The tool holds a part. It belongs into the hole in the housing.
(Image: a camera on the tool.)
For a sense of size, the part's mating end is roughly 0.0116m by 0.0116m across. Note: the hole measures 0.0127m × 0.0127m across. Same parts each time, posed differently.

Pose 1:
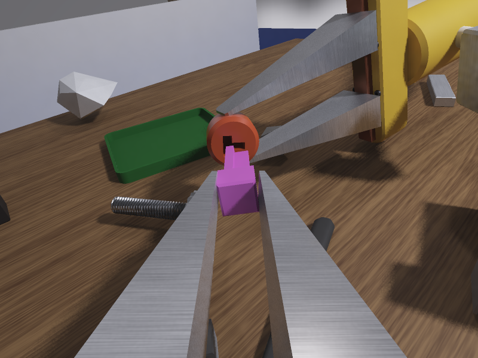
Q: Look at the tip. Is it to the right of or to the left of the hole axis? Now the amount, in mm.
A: 1 mm right

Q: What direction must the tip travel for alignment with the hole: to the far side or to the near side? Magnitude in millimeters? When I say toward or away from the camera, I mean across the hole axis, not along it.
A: 2 mm to the near side

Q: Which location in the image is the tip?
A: (238, 154)

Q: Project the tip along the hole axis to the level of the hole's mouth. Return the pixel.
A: (236, 149)

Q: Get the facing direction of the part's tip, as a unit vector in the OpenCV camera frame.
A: [-0.01, -0.47, 0.88]

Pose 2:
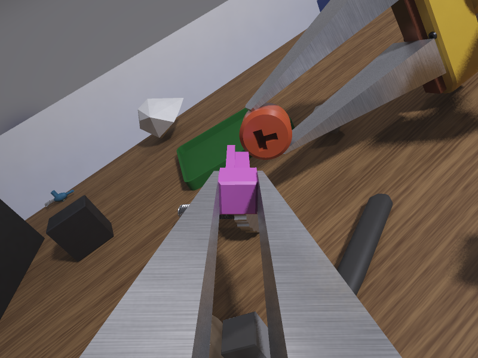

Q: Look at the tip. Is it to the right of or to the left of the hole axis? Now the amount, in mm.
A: 14 mm left

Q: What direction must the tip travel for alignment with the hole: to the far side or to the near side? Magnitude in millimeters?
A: 8 mm to the near side

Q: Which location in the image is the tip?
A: (238, 154)

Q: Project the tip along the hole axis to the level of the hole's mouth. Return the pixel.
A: (240, 147)

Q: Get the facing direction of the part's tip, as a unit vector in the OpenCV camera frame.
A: [-0.01, -0.47, 0.88]

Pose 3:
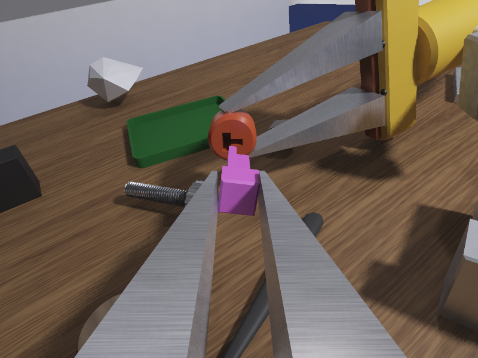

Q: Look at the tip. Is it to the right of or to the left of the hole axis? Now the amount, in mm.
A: 3 mm right

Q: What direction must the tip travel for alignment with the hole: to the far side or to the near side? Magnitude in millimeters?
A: 0 mm

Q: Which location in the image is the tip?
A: (238, 156)

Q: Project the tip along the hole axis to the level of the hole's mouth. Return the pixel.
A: (238, 142)

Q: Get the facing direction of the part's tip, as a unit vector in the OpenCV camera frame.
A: [0.00, -0.44, 0.90]

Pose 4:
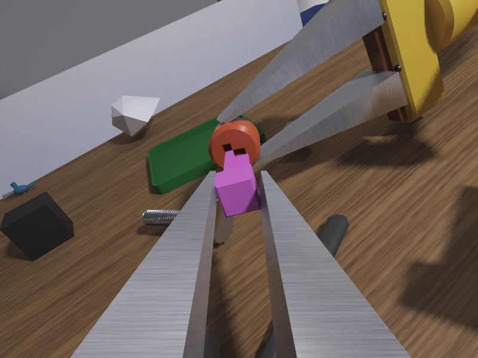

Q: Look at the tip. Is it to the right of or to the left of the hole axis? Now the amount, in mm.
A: 3 mm right

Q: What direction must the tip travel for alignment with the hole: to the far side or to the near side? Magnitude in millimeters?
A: 1 mm to the far side

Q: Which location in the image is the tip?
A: (238, 158)

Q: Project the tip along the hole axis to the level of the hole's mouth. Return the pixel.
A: (239, 152)

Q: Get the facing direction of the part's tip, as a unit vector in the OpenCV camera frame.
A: [0.00, -0.41, 0.91]

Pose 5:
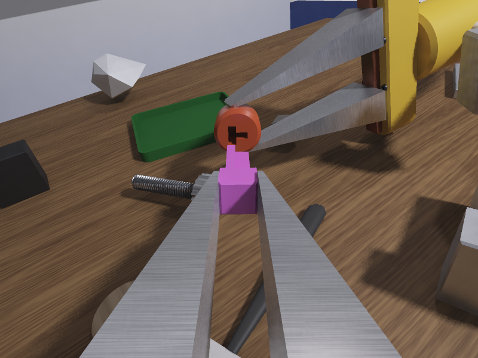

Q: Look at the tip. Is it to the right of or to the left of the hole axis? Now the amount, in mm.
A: 0 mm

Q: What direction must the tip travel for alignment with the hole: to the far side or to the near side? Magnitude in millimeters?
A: 0 mm

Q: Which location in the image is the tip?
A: (238, 154)

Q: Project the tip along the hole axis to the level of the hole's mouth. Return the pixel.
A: (237, 135)

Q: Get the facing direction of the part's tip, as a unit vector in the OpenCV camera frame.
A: [-0.01, -0.47, 0.88]

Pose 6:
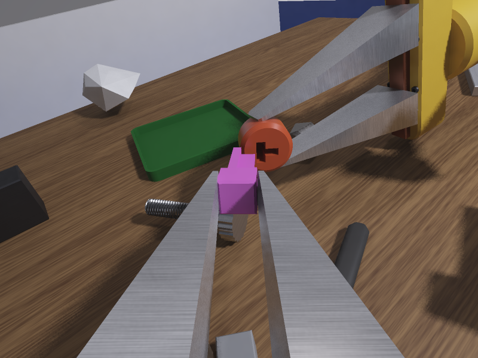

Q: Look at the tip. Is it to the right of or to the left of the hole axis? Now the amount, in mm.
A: 13 mm left

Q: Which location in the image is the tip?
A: (244, 156)

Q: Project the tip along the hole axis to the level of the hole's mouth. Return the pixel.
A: (243, 153)

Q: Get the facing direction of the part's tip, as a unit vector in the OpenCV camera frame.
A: [0.08, -0.44, 0.90]

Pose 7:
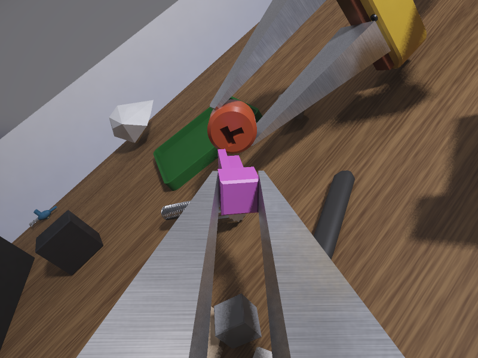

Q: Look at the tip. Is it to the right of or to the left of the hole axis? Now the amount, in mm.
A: 2 mm left

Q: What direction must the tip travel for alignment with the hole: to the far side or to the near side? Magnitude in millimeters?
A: 6 mm to the near side

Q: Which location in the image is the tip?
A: (228, 158)

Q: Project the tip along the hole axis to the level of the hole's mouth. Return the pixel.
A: (229, 143)

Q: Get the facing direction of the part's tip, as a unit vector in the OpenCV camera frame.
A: [-0.14, -0.41, 0.90]

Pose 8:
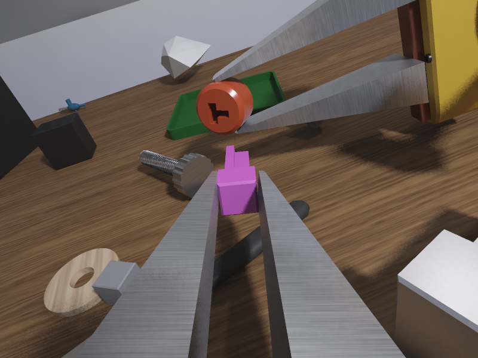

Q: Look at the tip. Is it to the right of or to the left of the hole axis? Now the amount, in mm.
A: 17 mm right

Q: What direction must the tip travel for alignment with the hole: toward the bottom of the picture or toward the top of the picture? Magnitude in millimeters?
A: 17 mm up

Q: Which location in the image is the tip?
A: (238, 154)

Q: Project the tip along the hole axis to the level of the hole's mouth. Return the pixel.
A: (246, 144)

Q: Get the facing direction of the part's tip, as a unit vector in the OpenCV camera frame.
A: [-0.01, -0.47, 0.88]
